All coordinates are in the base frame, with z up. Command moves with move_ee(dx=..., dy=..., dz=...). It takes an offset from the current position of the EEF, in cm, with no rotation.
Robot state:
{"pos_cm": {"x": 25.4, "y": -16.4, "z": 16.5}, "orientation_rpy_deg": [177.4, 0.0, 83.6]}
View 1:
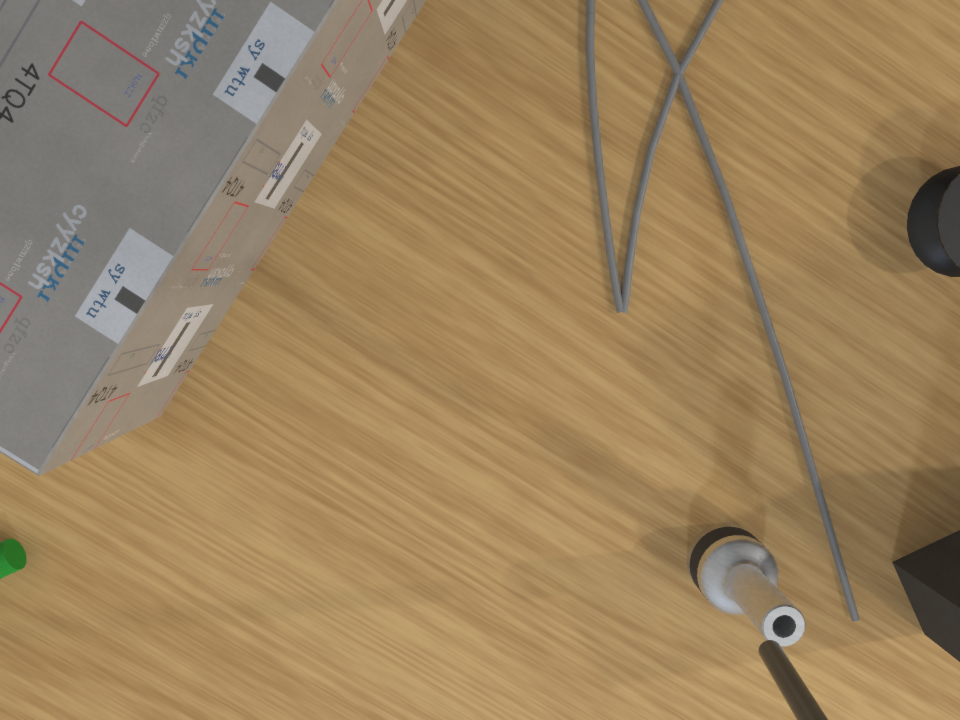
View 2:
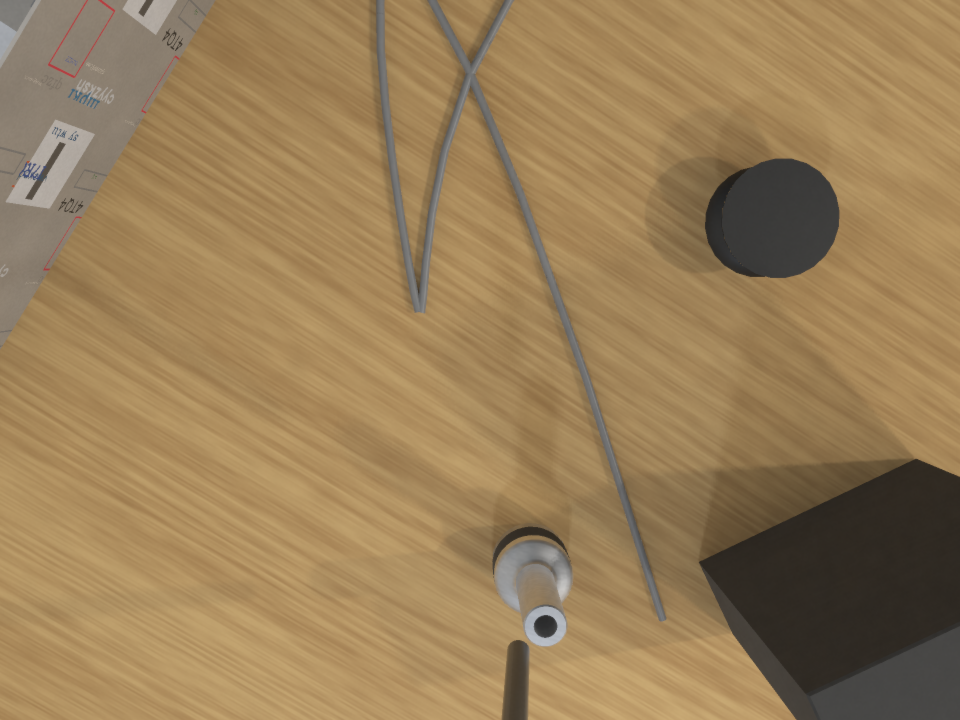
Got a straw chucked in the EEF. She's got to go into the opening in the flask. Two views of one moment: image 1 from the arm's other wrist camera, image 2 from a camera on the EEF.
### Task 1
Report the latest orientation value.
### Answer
[177.4, 0.0, 83.6]
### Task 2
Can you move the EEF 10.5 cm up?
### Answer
move_ee(dx=0.0, dy=0.0, dz=10.5)
